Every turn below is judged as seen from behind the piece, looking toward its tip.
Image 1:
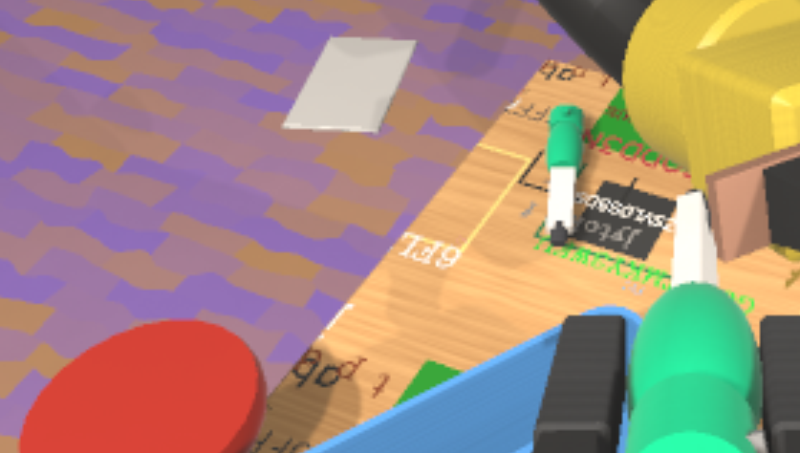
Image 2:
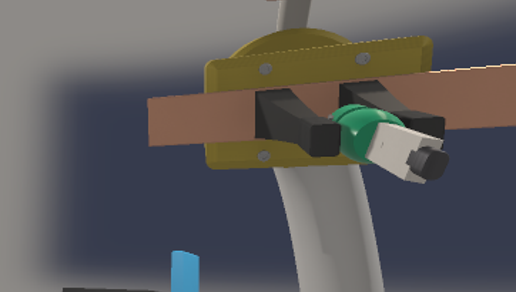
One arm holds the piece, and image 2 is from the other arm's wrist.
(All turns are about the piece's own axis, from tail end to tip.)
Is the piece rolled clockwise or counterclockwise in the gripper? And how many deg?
counterclockwise, 15°

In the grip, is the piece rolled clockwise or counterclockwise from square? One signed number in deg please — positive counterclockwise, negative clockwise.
15

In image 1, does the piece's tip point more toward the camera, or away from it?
away
